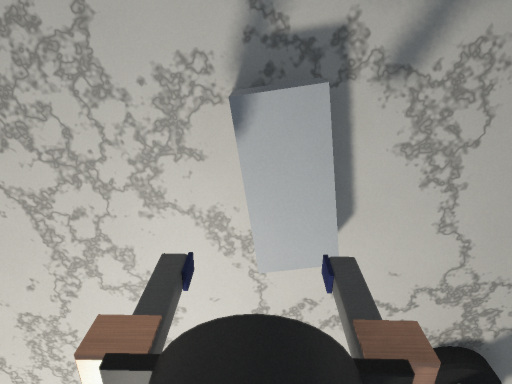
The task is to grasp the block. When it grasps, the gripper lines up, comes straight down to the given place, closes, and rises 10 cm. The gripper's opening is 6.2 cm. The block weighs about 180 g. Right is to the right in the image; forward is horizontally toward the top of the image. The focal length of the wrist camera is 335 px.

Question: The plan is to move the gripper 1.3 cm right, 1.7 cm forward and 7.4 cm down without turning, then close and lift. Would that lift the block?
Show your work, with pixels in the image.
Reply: Open fingertips: [232, 175] and [325, 176]
Their height above the table: 1.0 cm
Way in: a finger hits the block at [335, 195].
Answer: No.
